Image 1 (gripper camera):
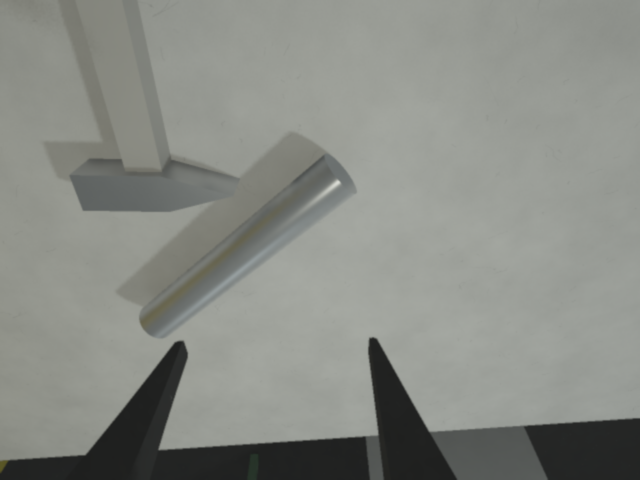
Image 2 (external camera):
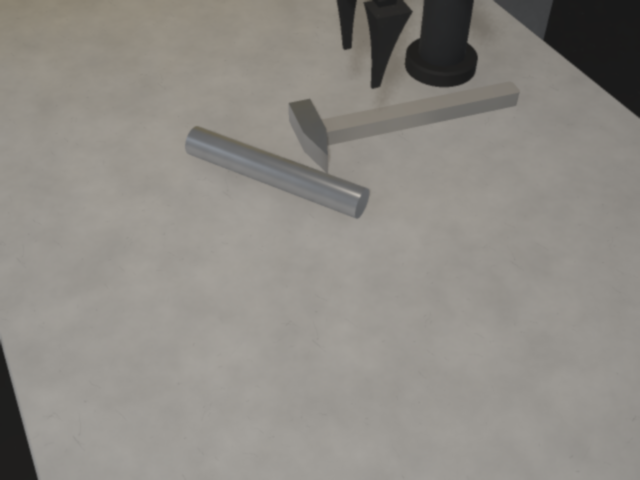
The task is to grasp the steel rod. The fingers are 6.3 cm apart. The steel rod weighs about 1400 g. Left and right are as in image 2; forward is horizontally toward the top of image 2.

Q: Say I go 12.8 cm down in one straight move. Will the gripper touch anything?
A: No
